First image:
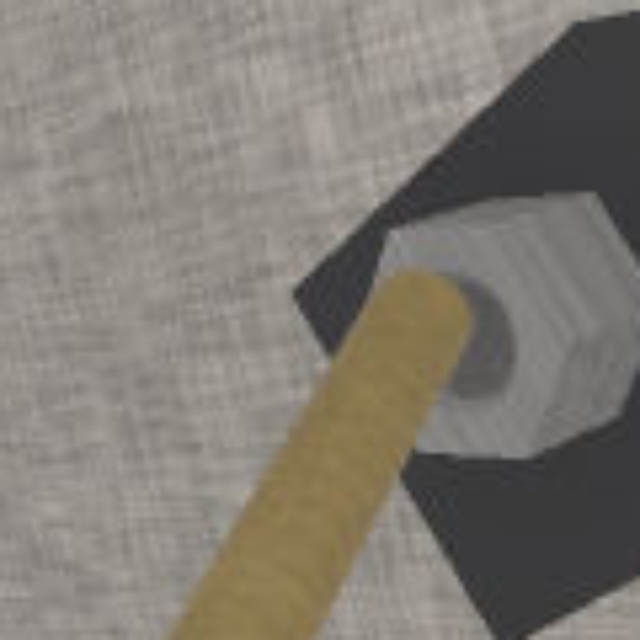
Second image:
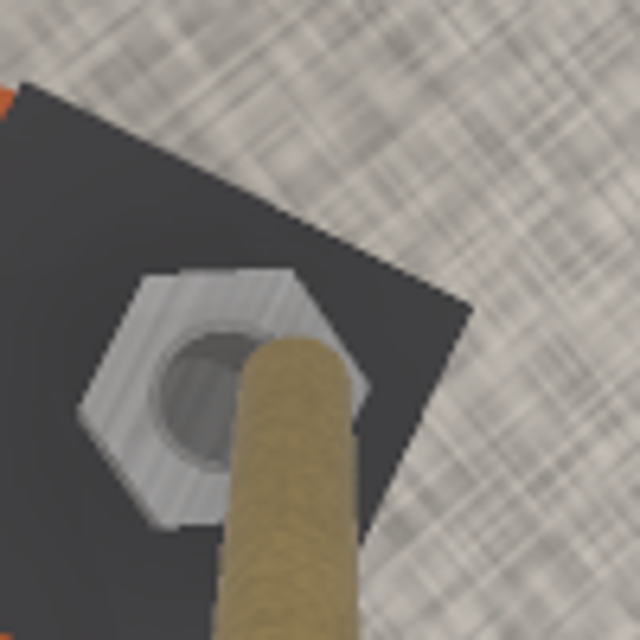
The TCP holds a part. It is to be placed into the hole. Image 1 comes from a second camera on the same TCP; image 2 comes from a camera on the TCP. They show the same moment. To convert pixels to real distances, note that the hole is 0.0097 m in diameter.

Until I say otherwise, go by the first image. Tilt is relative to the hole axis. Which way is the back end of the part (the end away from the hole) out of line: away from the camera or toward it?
Toward it

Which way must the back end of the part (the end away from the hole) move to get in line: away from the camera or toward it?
Away from the camera

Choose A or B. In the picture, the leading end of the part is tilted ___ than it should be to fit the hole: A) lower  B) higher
B

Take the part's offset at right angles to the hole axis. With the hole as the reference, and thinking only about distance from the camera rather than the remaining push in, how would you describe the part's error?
Closer to the camera than the target

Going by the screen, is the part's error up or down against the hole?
The error is up on the screen.

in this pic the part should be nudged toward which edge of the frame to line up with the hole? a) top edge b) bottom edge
b
